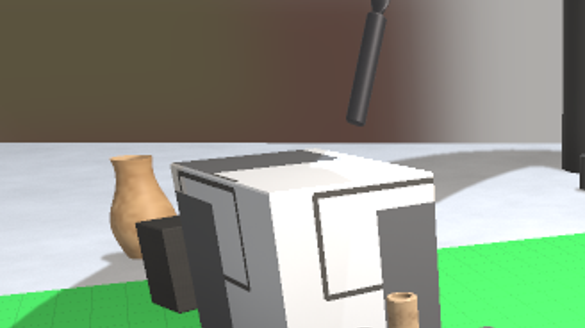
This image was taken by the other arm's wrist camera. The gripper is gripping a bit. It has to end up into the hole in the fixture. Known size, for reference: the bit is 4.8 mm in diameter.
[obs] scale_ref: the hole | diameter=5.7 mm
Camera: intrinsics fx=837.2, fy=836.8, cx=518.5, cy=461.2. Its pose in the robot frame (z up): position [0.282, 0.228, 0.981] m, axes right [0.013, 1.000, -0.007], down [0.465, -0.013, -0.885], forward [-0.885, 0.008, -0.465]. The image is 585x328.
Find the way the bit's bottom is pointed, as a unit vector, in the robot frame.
[0.29, -0.25, -0.92]
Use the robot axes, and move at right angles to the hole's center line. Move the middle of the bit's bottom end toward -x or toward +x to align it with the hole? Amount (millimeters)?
3 mm -x
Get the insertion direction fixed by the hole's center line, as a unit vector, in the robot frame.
[0.00, 0.00, -1.00]
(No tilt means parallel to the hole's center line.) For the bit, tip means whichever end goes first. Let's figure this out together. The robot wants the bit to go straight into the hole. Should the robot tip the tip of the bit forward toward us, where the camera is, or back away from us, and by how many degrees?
Back away from us, 15 degrees.
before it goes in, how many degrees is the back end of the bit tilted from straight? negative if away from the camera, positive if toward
-15°
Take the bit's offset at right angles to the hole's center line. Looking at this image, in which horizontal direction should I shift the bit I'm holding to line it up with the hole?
To the right.
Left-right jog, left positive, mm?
-8 mm
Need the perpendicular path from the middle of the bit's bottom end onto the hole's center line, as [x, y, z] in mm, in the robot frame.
[-3.2, 8.0, 0.0]
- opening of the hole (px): (401, 296)
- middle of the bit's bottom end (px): (354, 124)
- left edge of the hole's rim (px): (391, 296)
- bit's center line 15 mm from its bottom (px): (367, 61)
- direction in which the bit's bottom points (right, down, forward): [-0.24, 0.95, 0.17]
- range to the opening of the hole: 23.9 cm
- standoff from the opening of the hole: 45 mm
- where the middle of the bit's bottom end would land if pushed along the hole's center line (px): (371, 299)
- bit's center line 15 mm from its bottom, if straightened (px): (348, 57)
